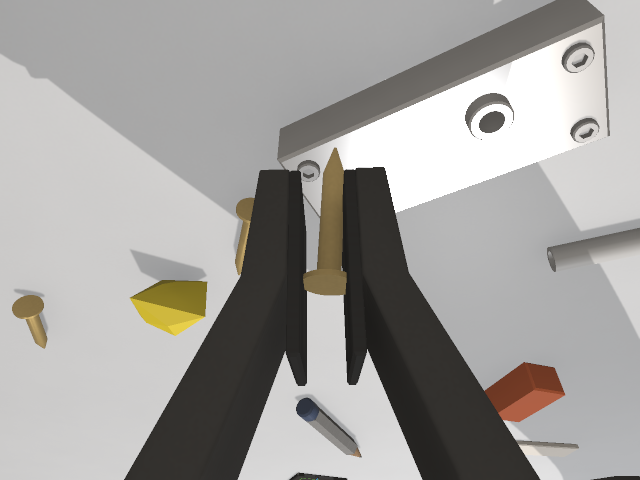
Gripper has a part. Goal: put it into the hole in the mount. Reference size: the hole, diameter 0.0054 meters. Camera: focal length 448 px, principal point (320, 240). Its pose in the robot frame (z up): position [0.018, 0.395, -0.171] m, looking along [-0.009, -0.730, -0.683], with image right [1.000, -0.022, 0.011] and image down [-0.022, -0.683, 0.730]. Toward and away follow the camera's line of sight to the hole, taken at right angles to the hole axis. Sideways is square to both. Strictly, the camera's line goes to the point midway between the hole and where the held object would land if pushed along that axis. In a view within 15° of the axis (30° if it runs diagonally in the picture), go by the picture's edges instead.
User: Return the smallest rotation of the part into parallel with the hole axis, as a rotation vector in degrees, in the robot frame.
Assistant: [-15, 4, 0]
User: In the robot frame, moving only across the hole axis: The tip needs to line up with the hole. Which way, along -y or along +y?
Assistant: +y
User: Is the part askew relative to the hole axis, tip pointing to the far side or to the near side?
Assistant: near side
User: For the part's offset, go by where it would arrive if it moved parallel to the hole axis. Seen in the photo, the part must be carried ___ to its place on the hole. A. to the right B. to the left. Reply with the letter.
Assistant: A
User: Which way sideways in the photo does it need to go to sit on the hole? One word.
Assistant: right
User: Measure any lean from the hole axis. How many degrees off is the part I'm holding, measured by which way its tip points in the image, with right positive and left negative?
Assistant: 9°
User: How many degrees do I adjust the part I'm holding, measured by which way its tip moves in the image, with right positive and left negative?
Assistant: -9°
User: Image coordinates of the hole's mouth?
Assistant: (491, 122)
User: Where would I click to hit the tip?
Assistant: (335, 148)
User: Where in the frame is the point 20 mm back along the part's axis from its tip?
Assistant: (331, 232)
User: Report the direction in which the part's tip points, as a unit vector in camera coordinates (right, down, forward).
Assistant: [0.06, -0.88, 0.47]
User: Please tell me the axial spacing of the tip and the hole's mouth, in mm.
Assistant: 4.3
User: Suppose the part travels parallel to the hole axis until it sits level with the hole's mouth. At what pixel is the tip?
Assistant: (334, 136)
